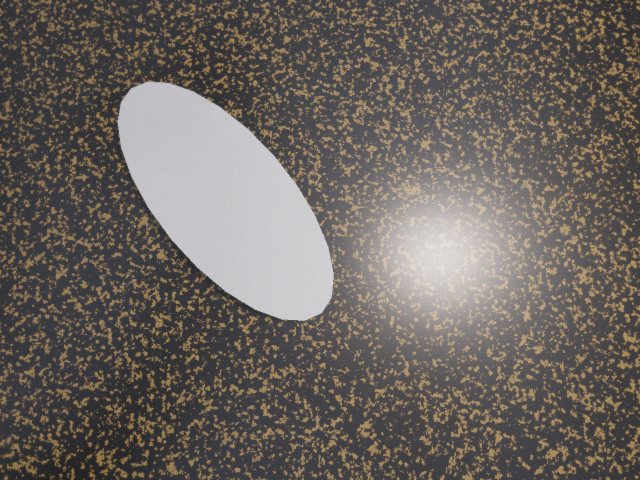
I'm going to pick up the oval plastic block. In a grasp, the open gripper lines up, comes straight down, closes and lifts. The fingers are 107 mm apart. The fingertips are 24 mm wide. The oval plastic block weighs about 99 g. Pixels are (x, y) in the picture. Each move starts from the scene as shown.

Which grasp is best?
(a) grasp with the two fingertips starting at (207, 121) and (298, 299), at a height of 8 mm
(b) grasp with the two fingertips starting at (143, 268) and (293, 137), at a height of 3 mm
(b)

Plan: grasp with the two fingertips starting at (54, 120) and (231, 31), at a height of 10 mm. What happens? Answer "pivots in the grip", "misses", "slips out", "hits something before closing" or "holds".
slips out

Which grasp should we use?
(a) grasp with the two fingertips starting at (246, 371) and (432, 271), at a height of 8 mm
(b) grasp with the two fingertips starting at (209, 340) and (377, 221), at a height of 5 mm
(b)
